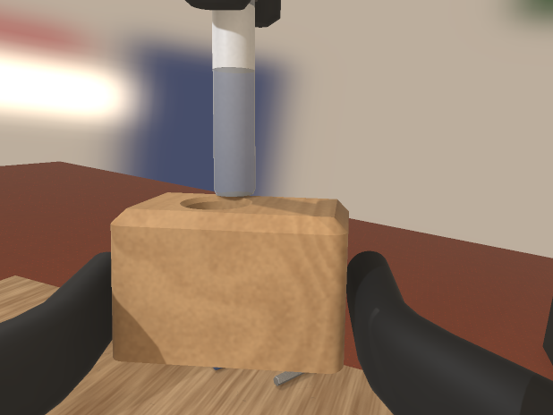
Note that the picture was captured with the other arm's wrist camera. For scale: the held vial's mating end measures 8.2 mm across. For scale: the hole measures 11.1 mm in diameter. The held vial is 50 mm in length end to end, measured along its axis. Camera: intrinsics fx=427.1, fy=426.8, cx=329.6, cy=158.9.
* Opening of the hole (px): (216, 202)
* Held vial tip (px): (234, 194)
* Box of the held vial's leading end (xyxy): [216, 191, 253, 196]
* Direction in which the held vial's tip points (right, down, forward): [-0.01, 1.00, 0.06]
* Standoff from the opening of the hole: 0 mm
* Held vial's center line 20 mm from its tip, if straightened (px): (236, 94)
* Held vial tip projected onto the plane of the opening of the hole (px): (234, 195)
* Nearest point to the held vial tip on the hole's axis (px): (216, 200)
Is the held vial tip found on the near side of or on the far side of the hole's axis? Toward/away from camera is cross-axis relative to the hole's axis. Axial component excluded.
Far side
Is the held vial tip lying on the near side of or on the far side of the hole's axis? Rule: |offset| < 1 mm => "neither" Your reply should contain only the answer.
Far side
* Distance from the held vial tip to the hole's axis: 8 mm
